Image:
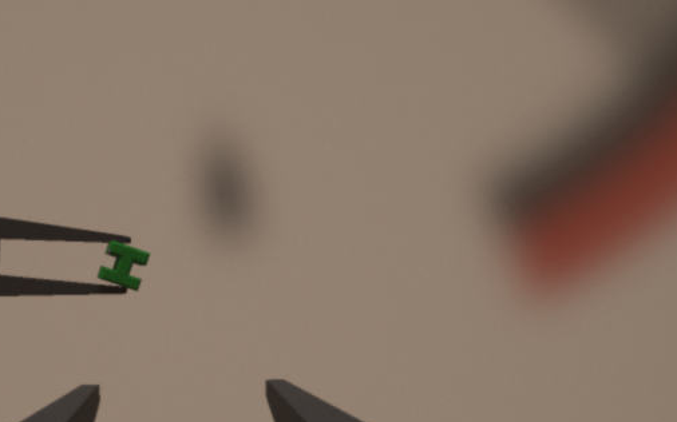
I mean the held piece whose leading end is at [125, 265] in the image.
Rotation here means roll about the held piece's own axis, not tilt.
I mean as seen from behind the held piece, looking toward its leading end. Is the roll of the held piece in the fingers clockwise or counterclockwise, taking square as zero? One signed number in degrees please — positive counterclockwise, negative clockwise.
15
